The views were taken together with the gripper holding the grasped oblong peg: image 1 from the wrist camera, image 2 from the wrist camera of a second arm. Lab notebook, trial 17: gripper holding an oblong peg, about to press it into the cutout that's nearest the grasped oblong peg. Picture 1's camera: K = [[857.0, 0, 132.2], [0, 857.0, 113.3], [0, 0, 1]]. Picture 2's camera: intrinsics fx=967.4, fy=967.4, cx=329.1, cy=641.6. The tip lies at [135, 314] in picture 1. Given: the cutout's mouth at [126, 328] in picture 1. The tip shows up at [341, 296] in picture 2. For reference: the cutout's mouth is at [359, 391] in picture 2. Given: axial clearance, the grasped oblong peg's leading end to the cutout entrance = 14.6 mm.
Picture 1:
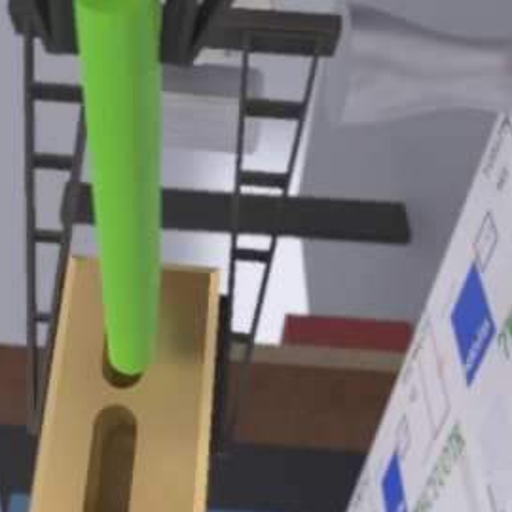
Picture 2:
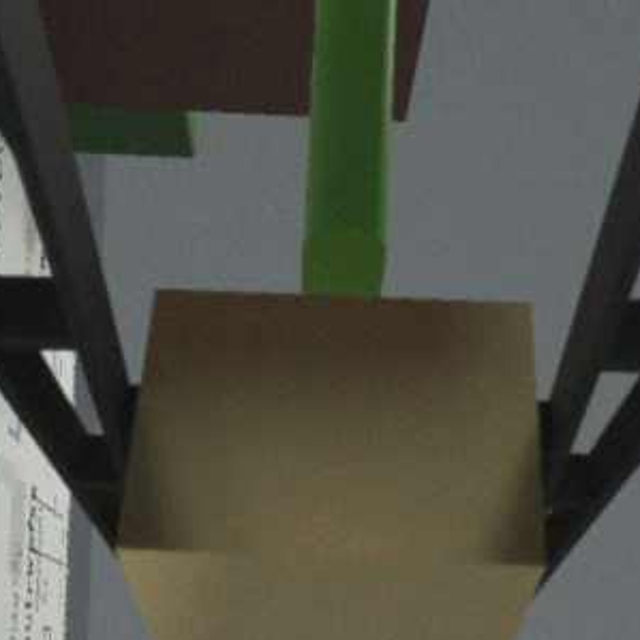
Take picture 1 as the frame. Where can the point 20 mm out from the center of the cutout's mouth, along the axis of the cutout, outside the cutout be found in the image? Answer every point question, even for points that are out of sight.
[121, 304]

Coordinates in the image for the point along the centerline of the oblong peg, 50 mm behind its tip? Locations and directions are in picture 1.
[129, 175]

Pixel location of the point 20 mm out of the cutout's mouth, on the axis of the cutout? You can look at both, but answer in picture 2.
[364, 260]

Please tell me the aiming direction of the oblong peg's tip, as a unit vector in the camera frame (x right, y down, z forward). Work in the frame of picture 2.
[-0.04, 0.98, -0.20]

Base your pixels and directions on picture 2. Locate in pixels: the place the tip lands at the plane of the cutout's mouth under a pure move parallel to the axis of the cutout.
[336, 392]

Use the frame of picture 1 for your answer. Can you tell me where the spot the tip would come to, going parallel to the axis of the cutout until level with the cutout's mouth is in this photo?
[138, 331]

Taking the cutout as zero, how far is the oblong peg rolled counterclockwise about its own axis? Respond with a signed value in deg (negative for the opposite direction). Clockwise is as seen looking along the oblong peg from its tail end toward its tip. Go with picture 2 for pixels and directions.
2

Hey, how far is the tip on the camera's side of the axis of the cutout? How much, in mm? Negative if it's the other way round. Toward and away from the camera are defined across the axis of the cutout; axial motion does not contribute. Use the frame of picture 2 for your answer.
-0.5

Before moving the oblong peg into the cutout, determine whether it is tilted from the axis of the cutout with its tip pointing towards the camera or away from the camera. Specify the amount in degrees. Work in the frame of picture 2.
Away, 13°

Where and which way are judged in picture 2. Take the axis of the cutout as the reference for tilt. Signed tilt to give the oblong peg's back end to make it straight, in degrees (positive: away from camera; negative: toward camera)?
+13°

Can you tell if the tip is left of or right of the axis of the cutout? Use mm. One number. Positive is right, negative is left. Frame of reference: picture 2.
-2.6

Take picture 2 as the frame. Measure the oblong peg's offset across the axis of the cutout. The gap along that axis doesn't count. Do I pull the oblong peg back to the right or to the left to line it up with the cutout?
right

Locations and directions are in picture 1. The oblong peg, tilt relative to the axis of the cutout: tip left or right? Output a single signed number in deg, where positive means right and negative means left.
-1

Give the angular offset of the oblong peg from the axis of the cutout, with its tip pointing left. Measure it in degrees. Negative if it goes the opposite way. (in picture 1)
1
